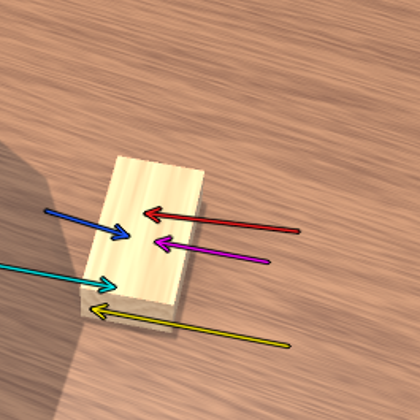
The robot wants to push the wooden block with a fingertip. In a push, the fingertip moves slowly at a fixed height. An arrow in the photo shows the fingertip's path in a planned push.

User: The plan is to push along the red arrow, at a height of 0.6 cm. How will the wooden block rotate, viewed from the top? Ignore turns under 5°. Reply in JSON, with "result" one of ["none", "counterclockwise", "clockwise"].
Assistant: {"result": "counterclockwise"}

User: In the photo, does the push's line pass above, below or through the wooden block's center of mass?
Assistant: Above it

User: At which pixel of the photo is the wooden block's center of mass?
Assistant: (143, 242)

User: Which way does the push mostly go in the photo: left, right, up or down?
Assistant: left

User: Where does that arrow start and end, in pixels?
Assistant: From (298, 231) to (146, 213)
